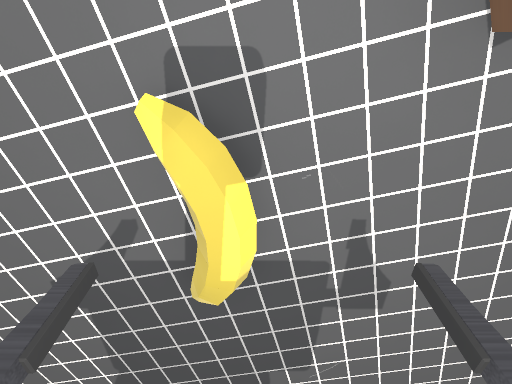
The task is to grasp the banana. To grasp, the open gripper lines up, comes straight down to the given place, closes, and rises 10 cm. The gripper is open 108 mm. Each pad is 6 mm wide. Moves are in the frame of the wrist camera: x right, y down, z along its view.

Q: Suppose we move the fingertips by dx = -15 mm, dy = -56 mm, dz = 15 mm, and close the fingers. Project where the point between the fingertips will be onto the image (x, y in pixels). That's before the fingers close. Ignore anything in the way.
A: (217, 117)

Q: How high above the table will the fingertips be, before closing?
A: 16 mm

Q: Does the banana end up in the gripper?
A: No

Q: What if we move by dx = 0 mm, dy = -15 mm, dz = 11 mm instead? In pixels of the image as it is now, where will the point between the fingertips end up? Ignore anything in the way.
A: (255, 220)

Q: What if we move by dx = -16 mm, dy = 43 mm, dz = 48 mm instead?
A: (224, 325)
